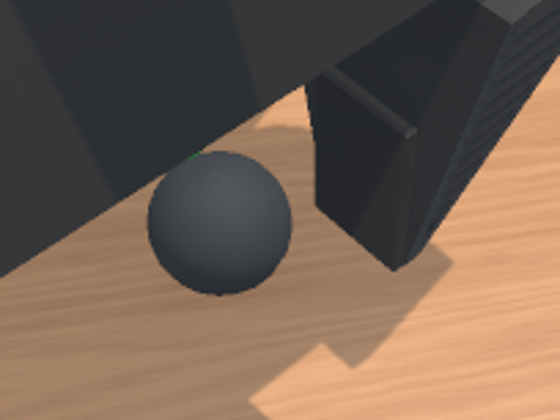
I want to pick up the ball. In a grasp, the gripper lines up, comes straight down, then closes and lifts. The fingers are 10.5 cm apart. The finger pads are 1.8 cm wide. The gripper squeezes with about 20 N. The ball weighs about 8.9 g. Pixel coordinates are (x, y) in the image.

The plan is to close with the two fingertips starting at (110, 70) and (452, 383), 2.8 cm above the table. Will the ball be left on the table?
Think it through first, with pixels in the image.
Way in: clear.
The fingers overlap it by 0.2 cm from their tips.
They meet a corner or a slope.
That's too steep for friction to hold.
Answer: Yes.
